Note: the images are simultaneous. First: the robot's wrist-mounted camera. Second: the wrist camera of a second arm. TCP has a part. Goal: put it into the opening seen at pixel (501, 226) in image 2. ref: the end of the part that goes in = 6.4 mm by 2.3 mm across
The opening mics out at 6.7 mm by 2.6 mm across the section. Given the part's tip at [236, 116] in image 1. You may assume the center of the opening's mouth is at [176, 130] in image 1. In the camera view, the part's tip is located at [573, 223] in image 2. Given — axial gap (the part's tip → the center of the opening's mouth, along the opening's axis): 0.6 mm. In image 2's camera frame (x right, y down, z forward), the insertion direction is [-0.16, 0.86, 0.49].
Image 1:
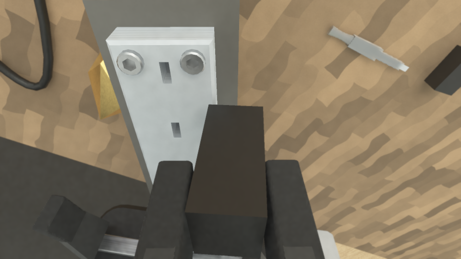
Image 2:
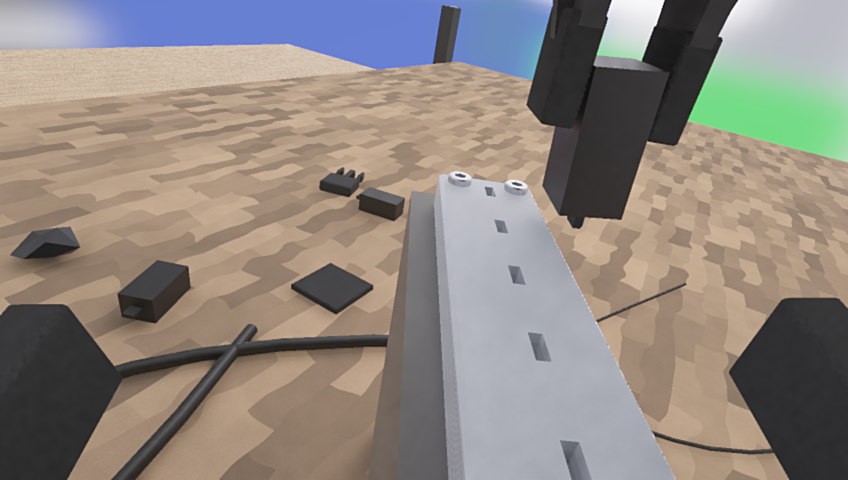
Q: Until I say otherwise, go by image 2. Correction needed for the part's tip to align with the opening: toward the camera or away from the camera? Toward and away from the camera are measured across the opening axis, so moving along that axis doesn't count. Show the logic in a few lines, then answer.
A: Image 2: tip at [573, 223], opening at [501, 226]
Image 1: tip at [236, 116], opening at [176, 130]
Let g be the gap along the axis, d the offset away from image 2's camera, and s the offset to the right in image 2
s ≈ 16.6 mm
In image 2 it looks 5.3 mm out along the axis: 0.91 g + 0.42 d - 0.03 s = 5.3
In image 1 it looks -8.2 mm out along the axis: 0.68 g - 0.73 d + 0.04 s = -8.2
Solving: g = 0.5 mm, d = 12.6 mm
Answer: Toward

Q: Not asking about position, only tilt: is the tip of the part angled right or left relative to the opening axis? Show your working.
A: Tip at [573, 223]
30 mm back along its center line: [605, 105]
If it were straight, that would be at [614, 106]
The difference has a component of 10.0 px left
At about 4.61 px/mm, that's 10.0 / 4.61 = 2.2 mm
Its tail end leans asin(2.2 / 30) = 4° that way, so its tip points right
Answer: Right

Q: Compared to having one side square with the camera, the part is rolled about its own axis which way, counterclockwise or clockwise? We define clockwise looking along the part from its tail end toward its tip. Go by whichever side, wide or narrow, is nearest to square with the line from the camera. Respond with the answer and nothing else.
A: Counterclockwise

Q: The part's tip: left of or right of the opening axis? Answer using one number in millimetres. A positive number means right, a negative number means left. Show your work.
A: Tip at [573, 223], opening at [501, 226]
Gap along the axis ≈ 0.6 mm
Pushed straight in, it lands at [572, 225]
Its miss has a component of 68.0 px right
Scale that way ≈ 4.09 px/mm
Offset = 68.0 / 4.09 = 16.6 mm
Answer: 16.6

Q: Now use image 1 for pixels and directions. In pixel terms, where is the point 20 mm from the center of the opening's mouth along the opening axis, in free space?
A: [165, 178]

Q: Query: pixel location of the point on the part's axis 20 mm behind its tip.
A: [232, 164]

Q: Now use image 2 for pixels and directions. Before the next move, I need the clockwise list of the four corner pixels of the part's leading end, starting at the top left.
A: [567, 218], [574, 219], [579, 228], [572, 228]

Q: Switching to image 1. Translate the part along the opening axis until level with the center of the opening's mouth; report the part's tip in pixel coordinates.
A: [236, 115]

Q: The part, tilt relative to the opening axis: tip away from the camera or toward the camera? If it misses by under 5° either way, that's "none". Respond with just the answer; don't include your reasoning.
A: none
